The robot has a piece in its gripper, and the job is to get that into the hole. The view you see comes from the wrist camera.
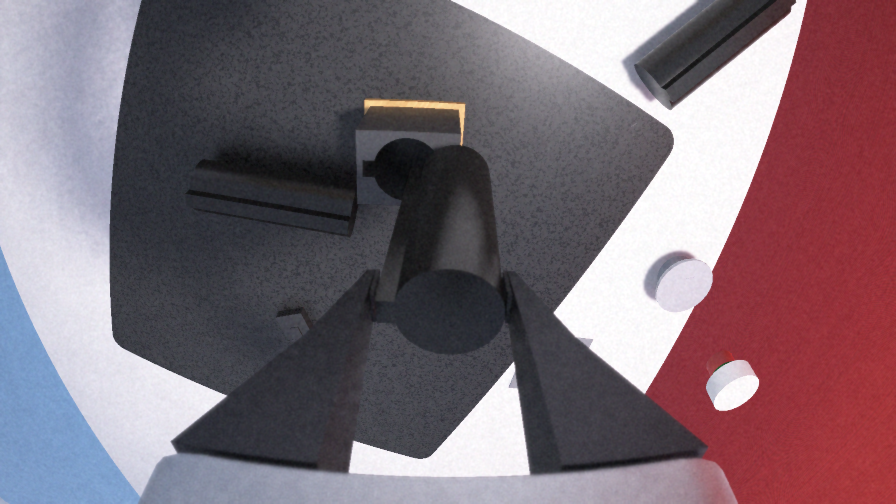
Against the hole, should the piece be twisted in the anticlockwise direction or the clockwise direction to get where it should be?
clockwise
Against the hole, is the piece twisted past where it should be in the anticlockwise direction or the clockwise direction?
anticlockwise
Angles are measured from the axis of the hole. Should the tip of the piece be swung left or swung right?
It should be swung left.
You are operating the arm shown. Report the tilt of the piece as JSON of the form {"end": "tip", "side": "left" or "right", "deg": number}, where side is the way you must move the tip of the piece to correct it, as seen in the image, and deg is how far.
{"end": "tip", "side": "left", "deg": 2}
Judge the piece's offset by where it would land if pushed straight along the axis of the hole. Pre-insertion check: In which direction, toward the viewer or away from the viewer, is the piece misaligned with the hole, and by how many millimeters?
Away from the viewer, 0.9 mm
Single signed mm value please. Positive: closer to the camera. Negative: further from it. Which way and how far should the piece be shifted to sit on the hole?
0.9
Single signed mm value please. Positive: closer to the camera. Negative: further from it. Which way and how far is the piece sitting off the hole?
-0.9
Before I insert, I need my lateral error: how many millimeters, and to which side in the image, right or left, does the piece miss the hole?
25.7 mm, right
